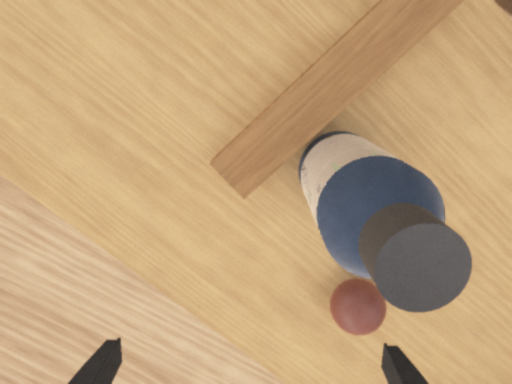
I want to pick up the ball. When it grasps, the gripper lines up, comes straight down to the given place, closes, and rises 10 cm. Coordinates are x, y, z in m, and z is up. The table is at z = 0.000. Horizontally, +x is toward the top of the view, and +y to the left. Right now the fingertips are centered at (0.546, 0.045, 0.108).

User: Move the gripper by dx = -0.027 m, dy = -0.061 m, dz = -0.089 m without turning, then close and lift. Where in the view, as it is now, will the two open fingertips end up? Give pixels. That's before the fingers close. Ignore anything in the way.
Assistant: (273, 296) and (438, 300)

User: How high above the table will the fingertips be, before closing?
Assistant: 0.019 m

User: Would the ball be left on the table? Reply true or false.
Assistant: false

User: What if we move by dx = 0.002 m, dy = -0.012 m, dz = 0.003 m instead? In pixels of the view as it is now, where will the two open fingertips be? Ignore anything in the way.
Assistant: (150, 351) and (416, 357)

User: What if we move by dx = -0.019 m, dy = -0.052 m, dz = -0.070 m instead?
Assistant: (259, 301) and (438, 304)
